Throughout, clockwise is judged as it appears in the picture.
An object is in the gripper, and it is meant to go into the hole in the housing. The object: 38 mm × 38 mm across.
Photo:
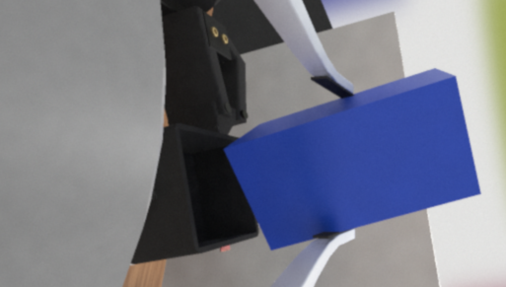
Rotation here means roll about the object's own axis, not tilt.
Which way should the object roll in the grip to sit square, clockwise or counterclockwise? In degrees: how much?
21° clockwise

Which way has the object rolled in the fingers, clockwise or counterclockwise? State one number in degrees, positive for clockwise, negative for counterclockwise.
-21
